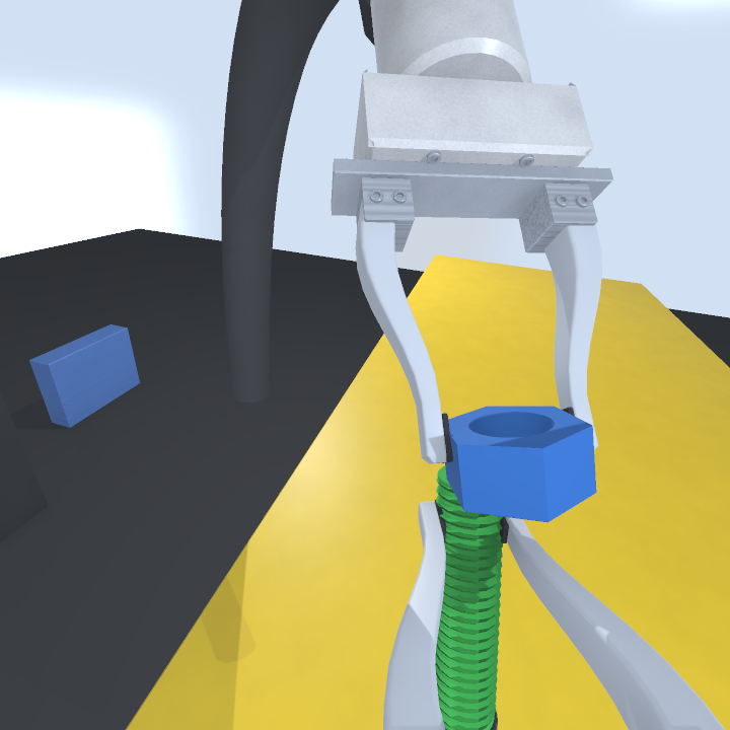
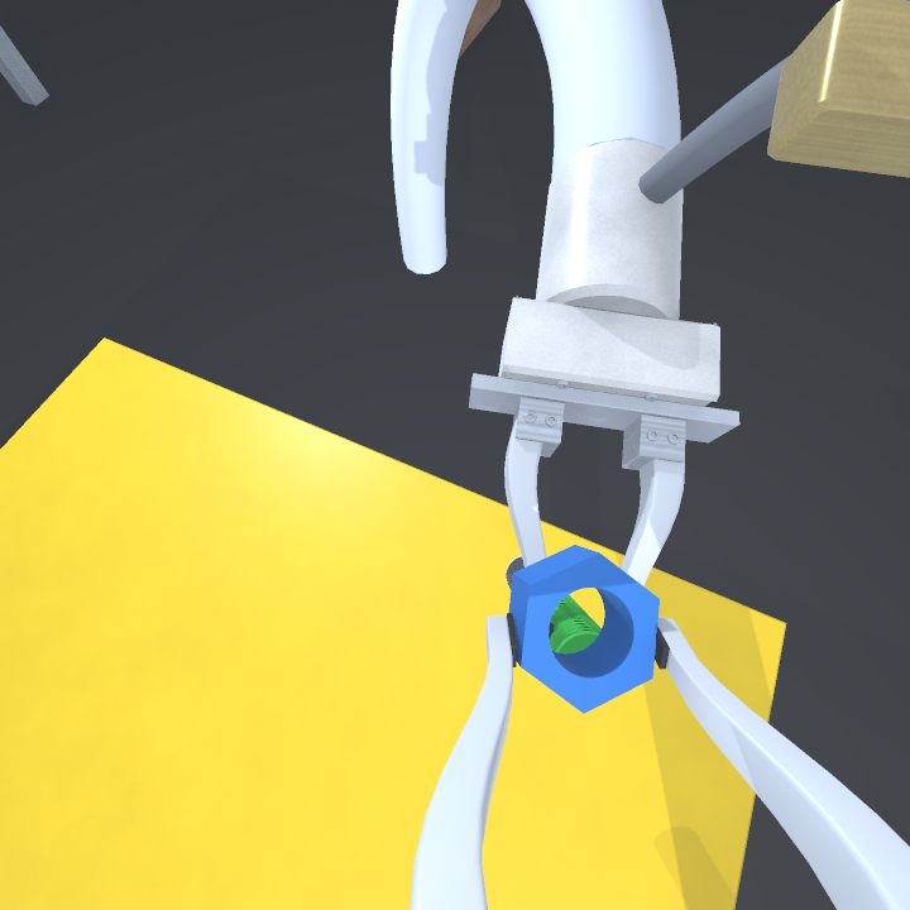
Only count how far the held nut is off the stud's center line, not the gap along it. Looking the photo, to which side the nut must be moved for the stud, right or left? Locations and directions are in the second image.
Right
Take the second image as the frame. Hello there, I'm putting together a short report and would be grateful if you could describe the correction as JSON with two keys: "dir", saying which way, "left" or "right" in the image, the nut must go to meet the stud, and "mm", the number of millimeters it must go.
{"dir": "right", "mm": 7.2}
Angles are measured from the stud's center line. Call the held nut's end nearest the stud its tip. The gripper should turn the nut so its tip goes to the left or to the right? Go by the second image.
So the tip goes to the right.
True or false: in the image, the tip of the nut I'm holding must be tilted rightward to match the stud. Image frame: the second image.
True
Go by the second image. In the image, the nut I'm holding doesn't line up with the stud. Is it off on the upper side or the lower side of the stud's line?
upper
